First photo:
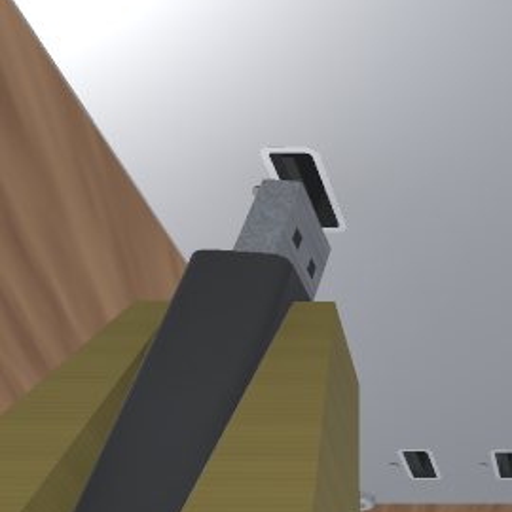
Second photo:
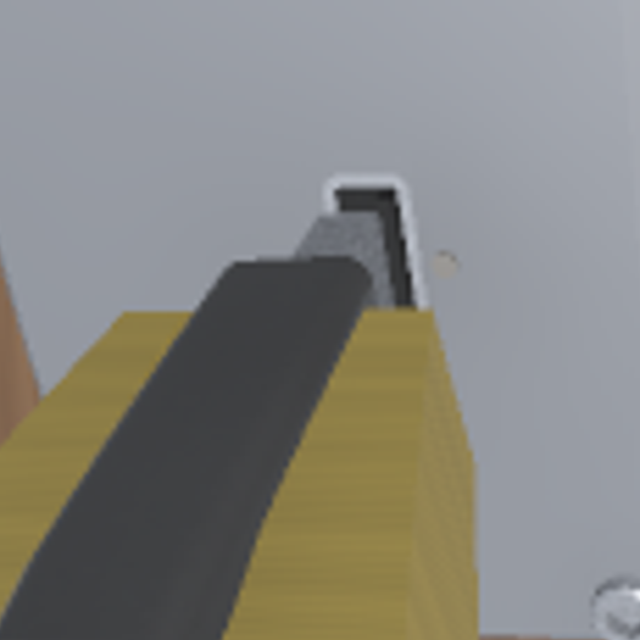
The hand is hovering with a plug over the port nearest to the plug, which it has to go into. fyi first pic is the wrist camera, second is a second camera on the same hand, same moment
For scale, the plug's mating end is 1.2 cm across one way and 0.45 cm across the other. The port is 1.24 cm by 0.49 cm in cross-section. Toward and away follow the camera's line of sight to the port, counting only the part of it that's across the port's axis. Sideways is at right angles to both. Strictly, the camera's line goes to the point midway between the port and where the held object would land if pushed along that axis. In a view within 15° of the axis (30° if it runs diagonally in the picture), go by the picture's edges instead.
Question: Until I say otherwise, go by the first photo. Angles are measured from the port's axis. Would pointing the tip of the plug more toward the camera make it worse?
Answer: Yes

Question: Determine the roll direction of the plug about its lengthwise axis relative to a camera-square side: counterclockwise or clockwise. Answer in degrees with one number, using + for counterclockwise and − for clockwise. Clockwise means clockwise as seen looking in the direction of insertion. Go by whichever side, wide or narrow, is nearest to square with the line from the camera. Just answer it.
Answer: 29.4

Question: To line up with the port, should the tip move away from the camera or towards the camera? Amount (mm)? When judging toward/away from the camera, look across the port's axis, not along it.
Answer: 0.0 mm

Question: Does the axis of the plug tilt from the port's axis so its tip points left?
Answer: No
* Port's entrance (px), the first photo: (306, 192)
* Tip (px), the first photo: (299, 215)
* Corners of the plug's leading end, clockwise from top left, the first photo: (262, 177), (302, 179), (332, 249), (296, 246)
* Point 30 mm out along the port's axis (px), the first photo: (240, 411)
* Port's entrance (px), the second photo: (378, 264)
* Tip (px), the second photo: (362, 287)
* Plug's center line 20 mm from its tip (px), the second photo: (281, 441)
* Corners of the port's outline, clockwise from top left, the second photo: (333, 187), (397, 185), (422, 338), (361, 337)
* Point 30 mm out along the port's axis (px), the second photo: (224, 509)
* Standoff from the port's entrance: 3.7 mm
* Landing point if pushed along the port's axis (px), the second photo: (378, 263)
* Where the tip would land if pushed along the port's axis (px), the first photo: (306, 192)

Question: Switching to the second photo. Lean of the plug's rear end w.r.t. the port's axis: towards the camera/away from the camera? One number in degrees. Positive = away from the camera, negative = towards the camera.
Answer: -3.5
